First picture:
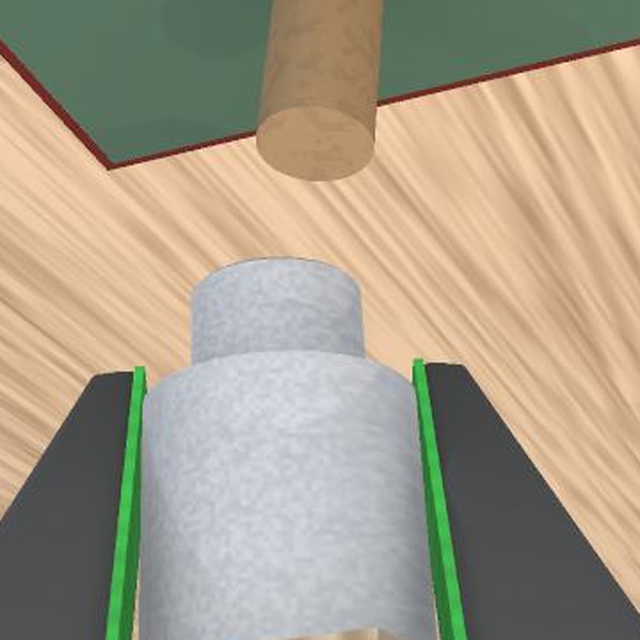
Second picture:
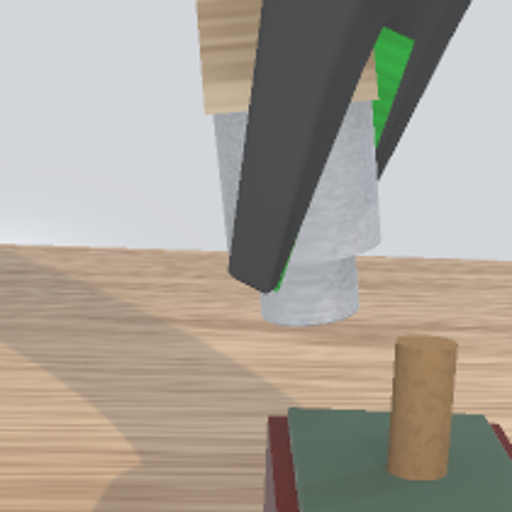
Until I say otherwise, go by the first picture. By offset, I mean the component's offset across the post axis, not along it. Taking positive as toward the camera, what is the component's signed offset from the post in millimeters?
-18.2 mm

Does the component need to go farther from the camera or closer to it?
Closer to the camera, by 18.2 mm.

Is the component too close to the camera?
No.

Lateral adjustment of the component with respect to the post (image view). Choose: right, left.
Right

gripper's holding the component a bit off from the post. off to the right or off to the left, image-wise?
to the left

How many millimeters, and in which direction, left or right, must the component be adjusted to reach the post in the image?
1.8 mm, right

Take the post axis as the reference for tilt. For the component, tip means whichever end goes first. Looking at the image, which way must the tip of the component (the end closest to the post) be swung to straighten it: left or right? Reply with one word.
right

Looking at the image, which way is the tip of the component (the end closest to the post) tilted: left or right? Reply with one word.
left

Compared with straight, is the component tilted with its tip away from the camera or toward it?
It's tilted with its tip toward the camera.
